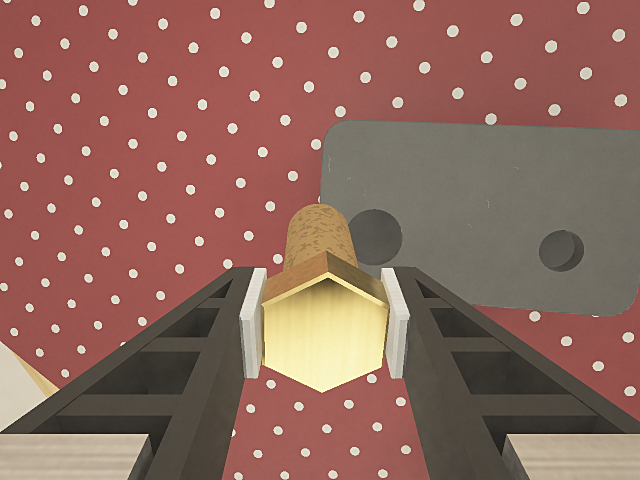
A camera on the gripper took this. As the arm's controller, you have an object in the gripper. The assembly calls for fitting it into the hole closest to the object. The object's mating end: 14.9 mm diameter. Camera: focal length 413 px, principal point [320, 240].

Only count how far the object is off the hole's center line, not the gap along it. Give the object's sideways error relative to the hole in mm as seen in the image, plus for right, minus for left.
-14 mm
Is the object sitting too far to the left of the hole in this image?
Yes
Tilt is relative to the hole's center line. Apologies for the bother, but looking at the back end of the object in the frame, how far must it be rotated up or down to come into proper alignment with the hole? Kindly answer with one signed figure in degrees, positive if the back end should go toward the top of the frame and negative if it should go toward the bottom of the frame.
+14°
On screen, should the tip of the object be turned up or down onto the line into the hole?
down
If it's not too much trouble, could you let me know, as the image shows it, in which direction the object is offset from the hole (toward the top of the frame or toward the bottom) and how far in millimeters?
Toward the top of the frame, 4 mm
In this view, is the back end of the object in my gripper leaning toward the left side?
No
